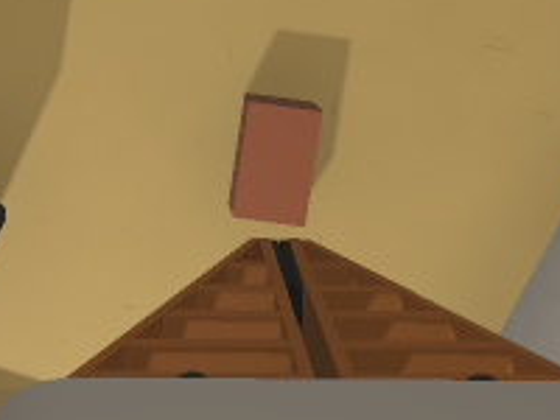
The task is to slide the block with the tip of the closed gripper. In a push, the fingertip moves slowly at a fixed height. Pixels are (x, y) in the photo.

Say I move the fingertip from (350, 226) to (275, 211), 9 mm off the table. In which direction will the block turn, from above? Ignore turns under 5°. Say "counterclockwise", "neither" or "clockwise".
clockwise
